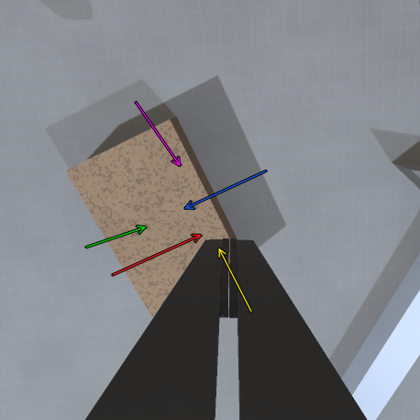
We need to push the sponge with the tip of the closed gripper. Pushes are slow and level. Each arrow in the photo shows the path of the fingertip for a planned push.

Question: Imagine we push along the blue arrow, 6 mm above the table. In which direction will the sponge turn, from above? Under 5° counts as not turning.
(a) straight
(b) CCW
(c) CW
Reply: a
